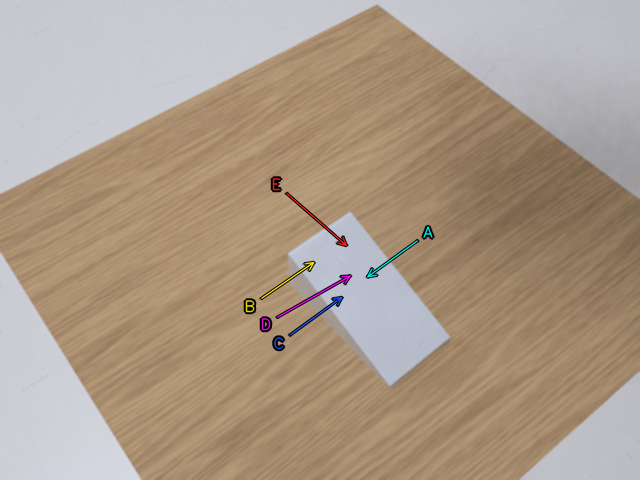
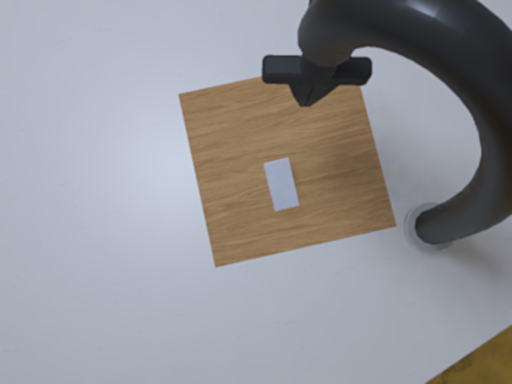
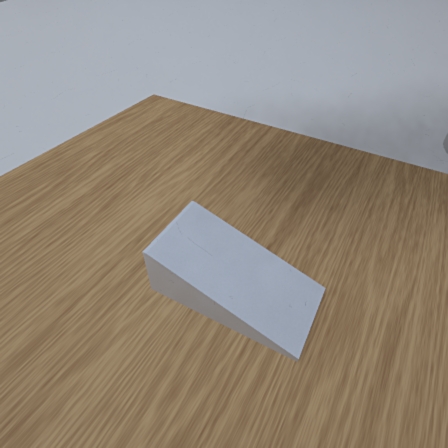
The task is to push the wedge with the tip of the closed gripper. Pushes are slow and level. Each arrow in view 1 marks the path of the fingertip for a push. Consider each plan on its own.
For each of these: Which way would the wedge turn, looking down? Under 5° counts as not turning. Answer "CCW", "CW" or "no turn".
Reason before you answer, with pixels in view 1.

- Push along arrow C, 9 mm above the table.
Center of mass: (354, 287)
Path: (289, 335) to (341, 297)
The line of the push goes through the center of mass.
That leaves almost no lever to turn it.
Answer: no turn

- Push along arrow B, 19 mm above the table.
Center of mass: (354, 287)
Path: (261, 298) to (313, 262)
Looking along the push, its line passes 22 mm left of the center of mass.
Pushing on the left turns it clockwise.
Answer: CW

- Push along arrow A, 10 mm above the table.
Center of mass: (354, 287)
Path: (417, 240) to (367, 276)
Looking along the push, its line passes 1 mm right of the center of mass.
That leaves almost no lever to turn it.
Answer: no turn
